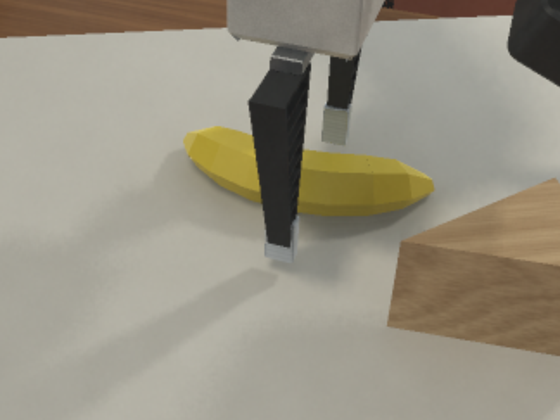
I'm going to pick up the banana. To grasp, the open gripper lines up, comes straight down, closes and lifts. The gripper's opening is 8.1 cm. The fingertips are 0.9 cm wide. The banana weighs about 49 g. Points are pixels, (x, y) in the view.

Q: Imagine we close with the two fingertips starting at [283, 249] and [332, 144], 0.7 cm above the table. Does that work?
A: Yes
